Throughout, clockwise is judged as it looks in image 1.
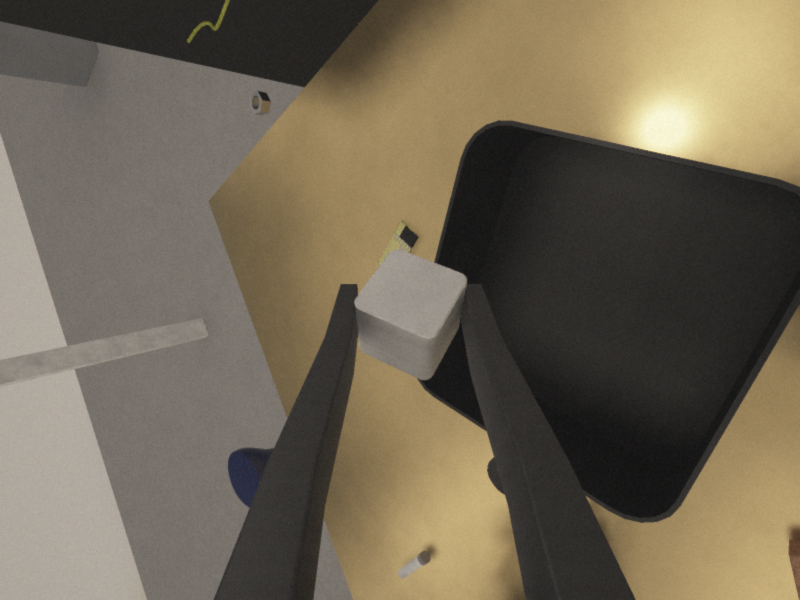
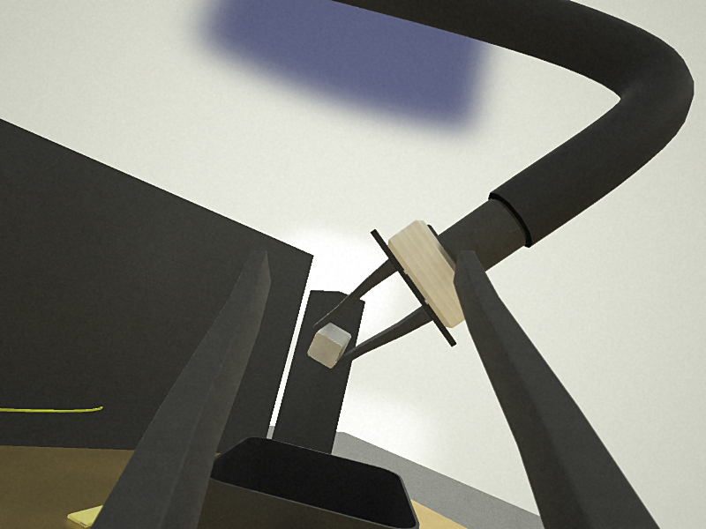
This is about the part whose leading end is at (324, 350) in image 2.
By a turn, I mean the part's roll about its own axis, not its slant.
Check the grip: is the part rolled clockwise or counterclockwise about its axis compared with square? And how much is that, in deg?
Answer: Clockwise, 28°
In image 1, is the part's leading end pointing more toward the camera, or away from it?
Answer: Away
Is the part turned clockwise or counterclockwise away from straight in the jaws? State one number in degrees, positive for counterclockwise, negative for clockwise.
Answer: -28
